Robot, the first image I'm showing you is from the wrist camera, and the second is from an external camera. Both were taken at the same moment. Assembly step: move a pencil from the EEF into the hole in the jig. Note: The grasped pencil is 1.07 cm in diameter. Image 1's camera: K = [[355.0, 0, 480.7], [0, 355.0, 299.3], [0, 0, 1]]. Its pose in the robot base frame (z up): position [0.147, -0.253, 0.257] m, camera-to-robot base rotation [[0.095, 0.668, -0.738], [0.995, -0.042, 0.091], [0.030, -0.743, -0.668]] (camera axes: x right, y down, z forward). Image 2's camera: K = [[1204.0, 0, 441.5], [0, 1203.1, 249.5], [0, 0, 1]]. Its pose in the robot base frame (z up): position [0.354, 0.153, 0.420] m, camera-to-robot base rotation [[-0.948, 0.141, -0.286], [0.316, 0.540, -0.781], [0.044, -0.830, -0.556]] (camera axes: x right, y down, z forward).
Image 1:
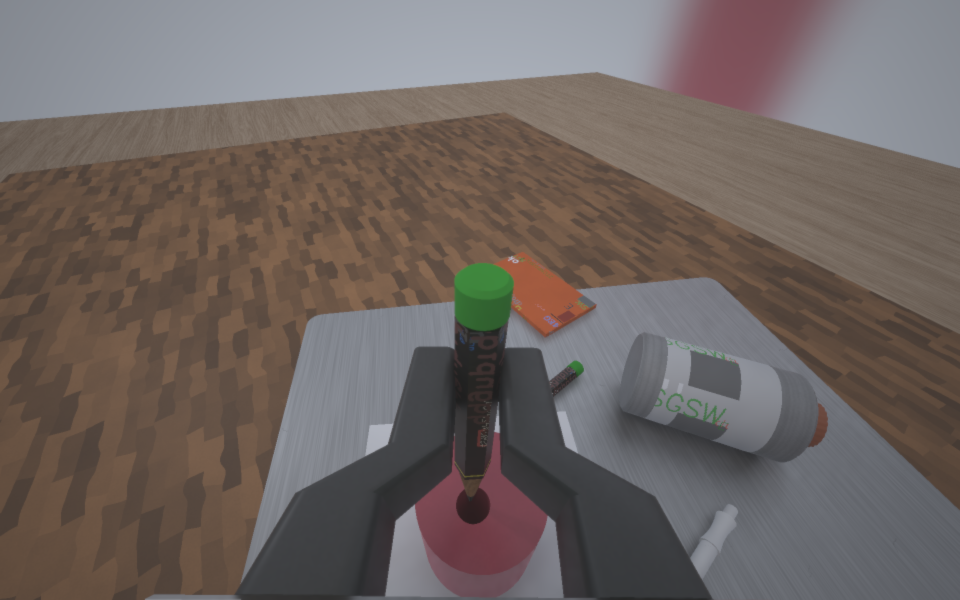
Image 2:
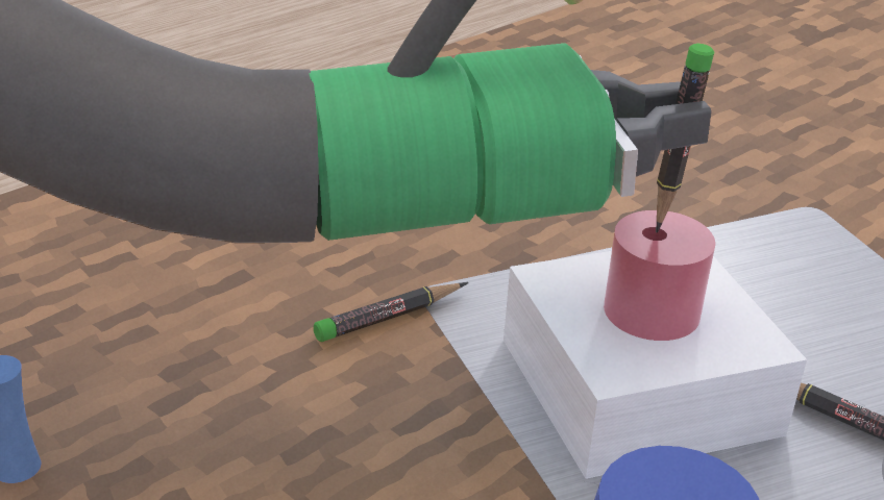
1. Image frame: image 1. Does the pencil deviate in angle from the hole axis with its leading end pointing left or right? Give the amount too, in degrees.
1° left

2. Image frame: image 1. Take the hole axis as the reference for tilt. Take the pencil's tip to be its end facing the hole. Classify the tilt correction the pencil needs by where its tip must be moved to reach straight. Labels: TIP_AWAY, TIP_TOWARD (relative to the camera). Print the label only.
TIP_AWAY

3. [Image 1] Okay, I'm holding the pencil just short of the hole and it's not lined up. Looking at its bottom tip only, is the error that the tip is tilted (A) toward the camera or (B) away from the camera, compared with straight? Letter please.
A

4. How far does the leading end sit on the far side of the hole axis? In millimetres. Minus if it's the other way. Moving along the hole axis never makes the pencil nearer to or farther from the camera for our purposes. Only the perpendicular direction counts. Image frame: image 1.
1.4
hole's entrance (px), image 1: (473, 504)
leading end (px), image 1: (470, 499)
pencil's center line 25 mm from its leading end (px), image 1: (472, 463)
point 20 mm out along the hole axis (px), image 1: (474, 480)
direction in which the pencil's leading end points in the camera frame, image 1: [-0.05, 0.78, 0.62]
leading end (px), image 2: (656, 232)
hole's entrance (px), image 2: (654, 233)
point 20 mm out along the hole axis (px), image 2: (661, 196)
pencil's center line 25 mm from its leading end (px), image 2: (668, 185)
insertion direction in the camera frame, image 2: [-0.04, 0.83, 0.56]
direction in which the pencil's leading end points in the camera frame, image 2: [-0.11, 0.82, 0.56]
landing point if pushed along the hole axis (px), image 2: (656, 232)
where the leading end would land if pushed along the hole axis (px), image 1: (470, 500)
